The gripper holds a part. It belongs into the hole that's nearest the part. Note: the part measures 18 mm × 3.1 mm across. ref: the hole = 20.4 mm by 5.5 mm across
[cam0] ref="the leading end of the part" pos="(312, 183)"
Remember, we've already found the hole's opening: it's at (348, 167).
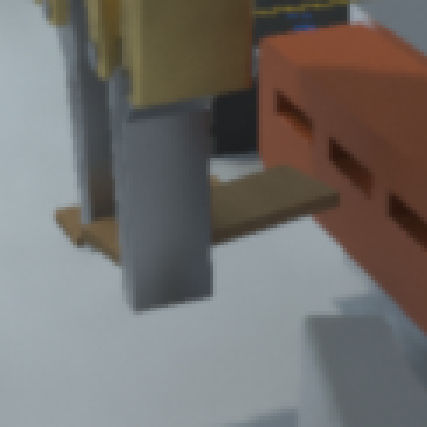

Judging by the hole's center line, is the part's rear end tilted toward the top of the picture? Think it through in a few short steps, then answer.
Leading end at (312, 183)
30 mm back along its center line: (180, 225)
If it were straight, that would be at (166, 212)
The difference has a component of 15.6 px toward the bottom of the picture
At about 5.31 px/mm, that's 15.6 / 5.31 = 2.9 mm
Its rear end leans asin(2.9 / 30) = 6° that way, so its leading end points toward the top of the picture
Final answer: No
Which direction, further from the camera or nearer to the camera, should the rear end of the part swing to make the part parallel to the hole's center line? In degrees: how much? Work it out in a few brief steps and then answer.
If it were straight, the part would be seen about 69° from end-on
It's seen about 58° from end-on
Its rear end leans 69 - 58 = 11° nearer to the camera, so its leading end points further from the camera
Final answer: Further, 11 deg
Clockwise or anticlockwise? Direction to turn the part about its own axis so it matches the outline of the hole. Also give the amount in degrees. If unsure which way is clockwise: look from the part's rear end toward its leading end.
Clockwise, 2 deg
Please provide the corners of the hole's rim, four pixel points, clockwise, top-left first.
(327, 134), (371, 174), (370, 201), (327, 160)
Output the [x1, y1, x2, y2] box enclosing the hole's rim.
[327, 134, 371, 201]
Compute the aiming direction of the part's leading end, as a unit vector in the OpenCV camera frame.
[0.88, -0.32, 0.35]
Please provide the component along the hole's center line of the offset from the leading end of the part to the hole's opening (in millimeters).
6.9 mm
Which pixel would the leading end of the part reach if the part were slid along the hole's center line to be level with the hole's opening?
(344, 177)
